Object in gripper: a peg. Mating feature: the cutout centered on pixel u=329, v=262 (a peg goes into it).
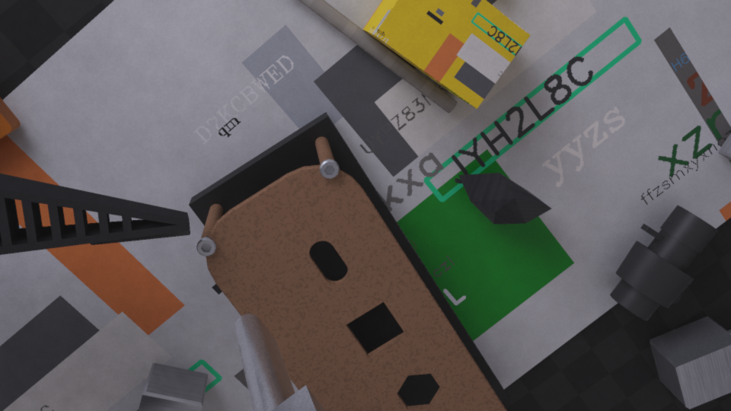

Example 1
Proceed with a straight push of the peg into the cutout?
No. Swing the peg's back end 8.2° left and 5.4° away from the camera, pivoting on its tip. Move the peg 24.9 mm right and 13.8 mm towards the camera. Then slide it straight in.
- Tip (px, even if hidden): (255, 335)
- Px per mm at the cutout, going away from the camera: 2.7
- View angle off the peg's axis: 23.1°
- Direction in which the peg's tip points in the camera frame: [-0.26, -0.20, 0.94]
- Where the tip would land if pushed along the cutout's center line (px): (257, 305)
